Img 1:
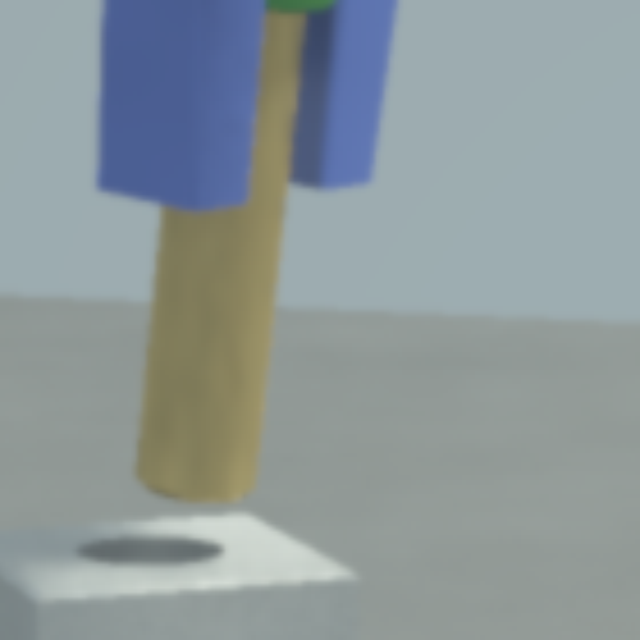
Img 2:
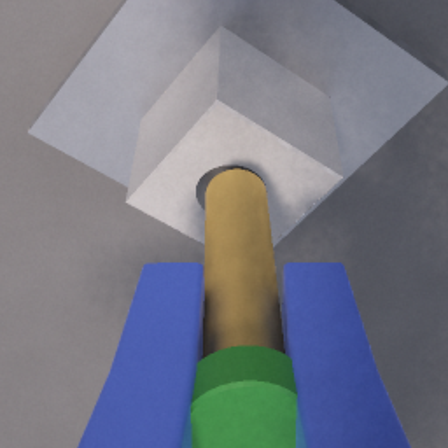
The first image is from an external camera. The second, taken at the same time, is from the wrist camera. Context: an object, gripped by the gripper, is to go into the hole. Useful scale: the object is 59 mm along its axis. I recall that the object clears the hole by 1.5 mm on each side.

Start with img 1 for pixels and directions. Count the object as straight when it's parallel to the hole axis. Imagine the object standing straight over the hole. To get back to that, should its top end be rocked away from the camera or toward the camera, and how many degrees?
Away from the camera, 7 degrees.
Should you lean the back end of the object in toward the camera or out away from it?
away
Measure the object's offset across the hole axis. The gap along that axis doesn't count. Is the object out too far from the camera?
No
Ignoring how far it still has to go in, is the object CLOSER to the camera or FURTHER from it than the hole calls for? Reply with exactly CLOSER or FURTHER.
CLOSER
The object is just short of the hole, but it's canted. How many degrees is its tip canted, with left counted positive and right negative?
+6°
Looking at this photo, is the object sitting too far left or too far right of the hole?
It's sitting too far right.
